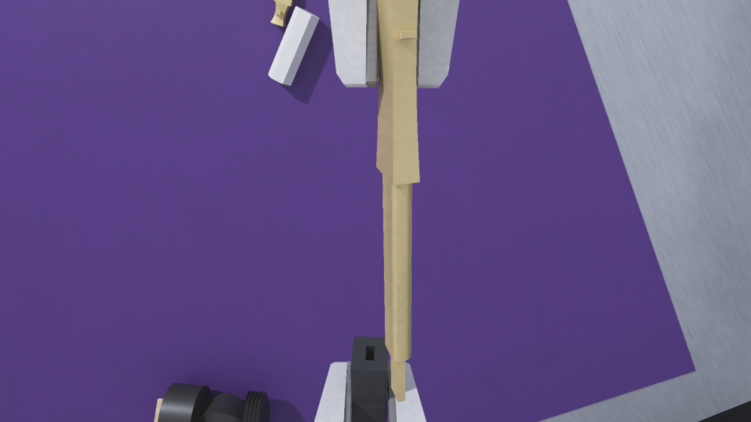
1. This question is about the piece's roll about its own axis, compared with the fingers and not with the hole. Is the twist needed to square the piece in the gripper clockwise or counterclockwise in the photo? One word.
clockwise

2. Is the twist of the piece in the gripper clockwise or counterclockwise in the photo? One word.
counterclockwise

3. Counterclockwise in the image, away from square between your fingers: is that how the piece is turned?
Yes

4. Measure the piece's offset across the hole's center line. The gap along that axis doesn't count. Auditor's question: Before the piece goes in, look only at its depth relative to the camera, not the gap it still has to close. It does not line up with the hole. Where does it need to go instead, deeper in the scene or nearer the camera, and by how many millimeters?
Deeper in the scene, 20.7 mm

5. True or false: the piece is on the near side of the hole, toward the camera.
True

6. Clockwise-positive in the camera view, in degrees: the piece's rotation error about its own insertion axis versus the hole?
-18.0°

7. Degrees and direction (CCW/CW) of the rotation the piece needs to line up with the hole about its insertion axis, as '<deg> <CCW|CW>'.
18.0 CW

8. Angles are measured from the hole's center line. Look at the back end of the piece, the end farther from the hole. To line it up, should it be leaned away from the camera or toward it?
Toward it

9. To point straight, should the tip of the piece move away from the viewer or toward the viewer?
away

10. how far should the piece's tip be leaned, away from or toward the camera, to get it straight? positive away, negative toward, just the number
+5.6°

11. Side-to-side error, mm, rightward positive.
5.5 mm

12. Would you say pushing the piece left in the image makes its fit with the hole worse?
No
